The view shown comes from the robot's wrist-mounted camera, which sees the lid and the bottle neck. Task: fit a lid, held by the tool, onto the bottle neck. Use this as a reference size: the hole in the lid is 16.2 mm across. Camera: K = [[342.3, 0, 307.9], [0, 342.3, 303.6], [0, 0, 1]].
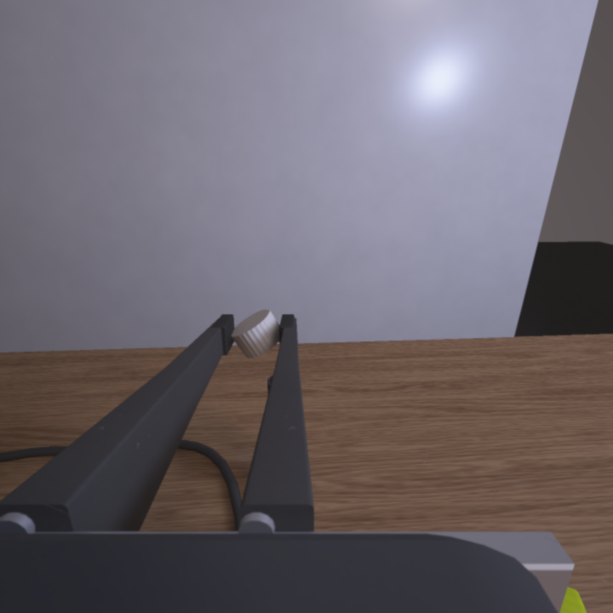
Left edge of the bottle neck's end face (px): [267, 381]
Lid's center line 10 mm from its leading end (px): [253, 327]
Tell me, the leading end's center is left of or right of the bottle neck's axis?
Left
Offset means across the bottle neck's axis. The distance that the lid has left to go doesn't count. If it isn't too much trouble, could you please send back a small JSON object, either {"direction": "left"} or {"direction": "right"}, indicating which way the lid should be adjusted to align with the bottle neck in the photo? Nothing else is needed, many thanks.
{"direction": "right"}
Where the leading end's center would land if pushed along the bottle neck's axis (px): [267, 393]
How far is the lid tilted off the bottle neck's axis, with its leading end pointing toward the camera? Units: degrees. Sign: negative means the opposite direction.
5
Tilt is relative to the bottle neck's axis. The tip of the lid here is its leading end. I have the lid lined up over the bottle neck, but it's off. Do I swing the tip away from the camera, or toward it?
Away from the camera.
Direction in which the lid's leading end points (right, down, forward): [0.49, 0.81, 0.31]
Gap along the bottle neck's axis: 28.9 mm
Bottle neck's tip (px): [280, 380]
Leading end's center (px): [264, 343]
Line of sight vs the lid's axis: 70°
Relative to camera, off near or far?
Near
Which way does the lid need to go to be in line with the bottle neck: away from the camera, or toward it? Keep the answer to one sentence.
It needs to go away from the camera.
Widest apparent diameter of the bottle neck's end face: 26 px
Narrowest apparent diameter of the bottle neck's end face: 15 px
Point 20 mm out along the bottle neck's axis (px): [279, 348]
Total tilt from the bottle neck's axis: 30°
